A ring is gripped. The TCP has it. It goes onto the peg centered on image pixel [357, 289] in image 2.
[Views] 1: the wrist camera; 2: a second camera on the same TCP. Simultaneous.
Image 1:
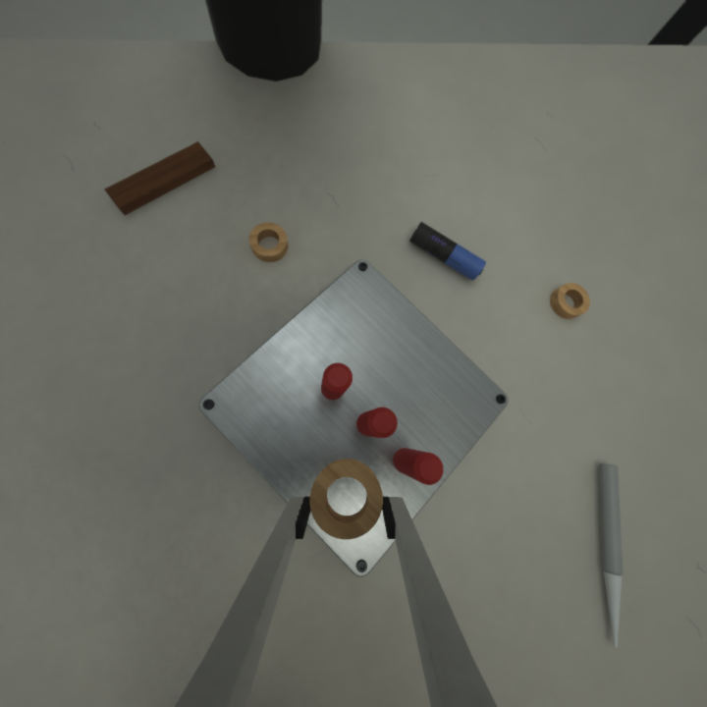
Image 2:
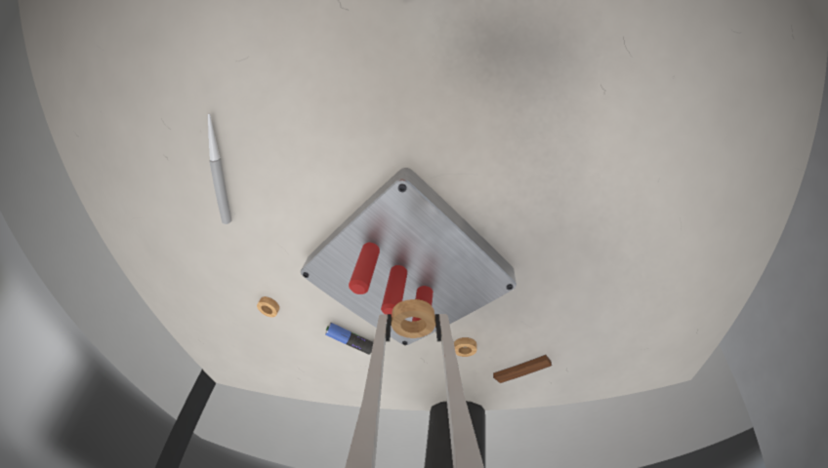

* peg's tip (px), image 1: (430, 469)
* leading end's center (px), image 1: (346, 494)
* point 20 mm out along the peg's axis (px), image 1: (449, 475)
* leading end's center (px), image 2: (413, 313)
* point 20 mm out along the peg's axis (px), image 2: (349, 314)
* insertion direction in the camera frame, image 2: [0.11, -0.59, 0.80]
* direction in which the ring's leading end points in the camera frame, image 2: [-0.01, -0.58, 0.82]
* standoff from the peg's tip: 19 mm
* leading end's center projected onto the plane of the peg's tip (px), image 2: (417, 288)
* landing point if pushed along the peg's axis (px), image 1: (342, 485)
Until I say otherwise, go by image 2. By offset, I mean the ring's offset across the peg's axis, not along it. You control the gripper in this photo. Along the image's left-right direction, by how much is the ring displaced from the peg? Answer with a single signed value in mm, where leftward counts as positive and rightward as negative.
-34 mm
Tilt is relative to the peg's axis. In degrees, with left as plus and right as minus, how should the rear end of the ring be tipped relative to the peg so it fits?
+6°
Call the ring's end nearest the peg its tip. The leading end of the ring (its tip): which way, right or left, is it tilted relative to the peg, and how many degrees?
Left, 6°
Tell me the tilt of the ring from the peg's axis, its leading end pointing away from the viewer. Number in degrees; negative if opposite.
3
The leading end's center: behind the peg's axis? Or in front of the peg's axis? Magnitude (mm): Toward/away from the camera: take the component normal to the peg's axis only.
13 mm in front
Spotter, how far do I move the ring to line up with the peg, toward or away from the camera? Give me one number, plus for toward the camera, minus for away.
-13 mm
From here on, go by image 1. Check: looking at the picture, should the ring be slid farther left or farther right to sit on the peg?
Farther right
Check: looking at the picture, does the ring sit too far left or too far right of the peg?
Too far left
